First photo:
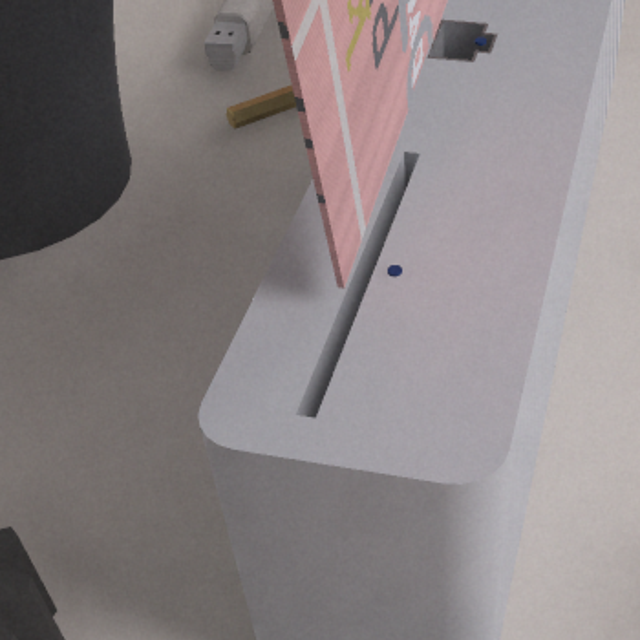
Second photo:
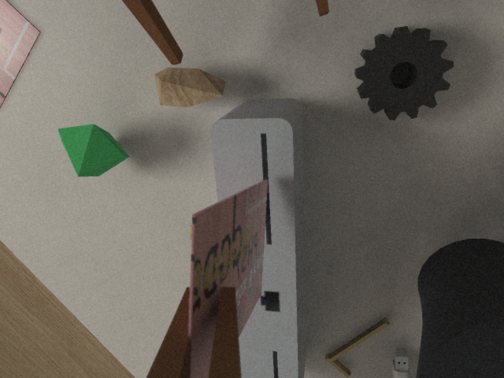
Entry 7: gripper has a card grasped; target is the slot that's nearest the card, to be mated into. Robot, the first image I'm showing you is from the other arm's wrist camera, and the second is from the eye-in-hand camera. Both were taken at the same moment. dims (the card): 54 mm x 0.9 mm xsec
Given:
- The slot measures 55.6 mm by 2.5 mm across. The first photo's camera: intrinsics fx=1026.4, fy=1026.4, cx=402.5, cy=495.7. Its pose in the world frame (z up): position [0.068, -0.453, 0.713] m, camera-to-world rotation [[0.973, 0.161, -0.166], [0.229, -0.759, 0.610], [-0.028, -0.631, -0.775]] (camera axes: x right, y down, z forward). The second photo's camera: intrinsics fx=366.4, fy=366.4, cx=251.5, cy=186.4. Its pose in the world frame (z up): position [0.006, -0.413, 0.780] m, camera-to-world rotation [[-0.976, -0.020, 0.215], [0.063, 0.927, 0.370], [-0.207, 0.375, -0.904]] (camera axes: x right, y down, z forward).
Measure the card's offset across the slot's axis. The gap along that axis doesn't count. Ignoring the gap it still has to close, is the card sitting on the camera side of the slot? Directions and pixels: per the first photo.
No
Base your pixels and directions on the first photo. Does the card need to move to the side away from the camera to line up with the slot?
No
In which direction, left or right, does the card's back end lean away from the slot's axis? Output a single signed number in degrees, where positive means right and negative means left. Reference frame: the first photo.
-3
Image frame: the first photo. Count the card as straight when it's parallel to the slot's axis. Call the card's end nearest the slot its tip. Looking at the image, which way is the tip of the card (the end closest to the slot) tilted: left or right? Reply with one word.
right
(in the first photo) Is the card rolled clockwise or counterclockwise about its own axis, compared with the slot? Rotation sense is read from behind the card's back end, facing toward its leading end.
Clockwise
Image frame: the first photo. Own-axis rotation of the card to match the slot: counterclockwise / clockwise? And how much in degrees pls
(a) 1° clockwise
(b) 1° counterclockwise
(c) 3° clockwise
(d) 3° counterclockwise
d
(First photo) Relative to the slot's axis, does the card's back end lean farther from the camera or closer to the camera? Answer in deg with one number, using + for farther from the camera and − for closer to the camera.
-15
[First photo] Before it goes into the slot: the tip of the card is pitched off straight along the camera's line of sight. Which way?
Away from the lens
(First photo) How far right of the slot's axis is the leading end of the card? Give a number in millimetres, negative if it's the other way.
5.5
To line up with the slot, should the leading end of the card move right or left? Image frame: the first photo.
Left
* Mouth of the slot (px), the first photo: [365, 268]
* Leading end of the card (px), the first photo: [398, 128]
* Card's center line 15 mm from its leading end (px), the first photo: [389, 39]
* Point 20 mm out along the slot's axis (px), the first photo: [356, 132]
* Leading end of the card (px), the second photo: [263, 237]
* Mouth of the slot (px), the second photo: [266, 192]
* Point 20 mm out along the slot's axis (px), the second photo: [258, 211]
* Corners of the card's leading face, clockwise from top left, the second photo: [265, 181], [267, 182], [261, 291], [259, 290]
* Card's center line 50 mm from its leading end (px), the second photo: [233, 275]
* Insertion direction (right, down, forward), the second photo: [0.21, -0.37, 0.90]
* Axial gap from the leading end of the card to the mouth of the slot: 9.7 mm
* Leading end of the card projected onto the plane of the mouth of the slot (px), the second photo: [267, 227]
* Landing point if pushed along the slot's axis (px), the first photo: [401, 189]
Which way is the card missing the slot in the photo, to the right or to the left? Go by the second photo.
It's missing it to the right.
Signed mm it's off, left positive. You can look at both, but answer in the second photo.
-6.4 mm
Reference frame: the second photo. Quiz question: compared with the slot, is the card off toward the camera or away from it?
Away from it
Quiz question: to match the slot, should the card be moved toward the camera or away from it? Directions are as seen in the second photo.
Toward it
